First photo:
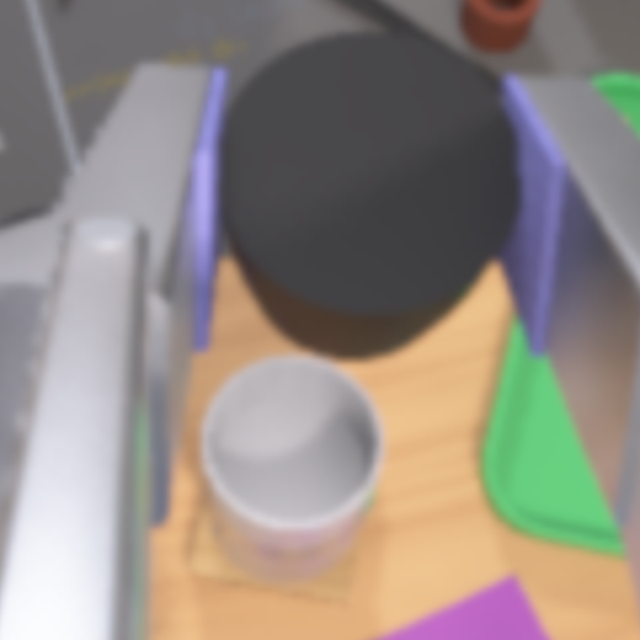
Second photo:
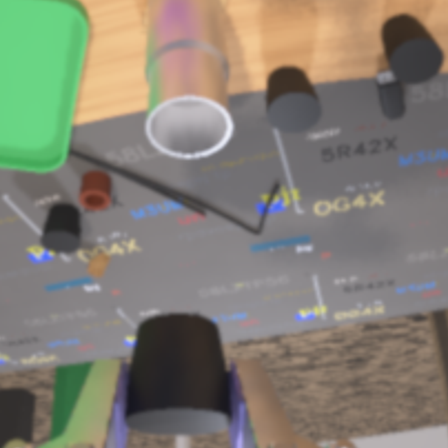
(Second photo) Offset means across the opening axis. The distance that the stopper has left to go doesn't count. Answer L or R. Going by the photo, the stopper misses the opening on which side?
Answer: L

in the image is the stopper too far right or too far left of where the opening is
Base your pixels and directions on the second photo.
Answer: too far left

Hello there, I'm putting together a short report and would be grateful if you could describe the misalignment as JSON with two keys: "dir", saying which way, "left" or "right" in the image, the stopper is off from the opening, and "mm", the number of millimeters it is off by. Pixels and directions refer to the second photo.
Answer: {"dir": "left", "mm": 5}

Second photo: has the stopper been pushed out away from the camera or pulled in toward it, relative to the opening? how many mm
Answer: pushed out away from the camera, 6 mm

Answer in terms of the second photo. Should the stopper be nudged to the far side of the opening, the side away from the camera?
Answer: No

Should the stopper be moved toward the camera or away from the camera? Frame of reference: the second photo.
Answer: toward the camera
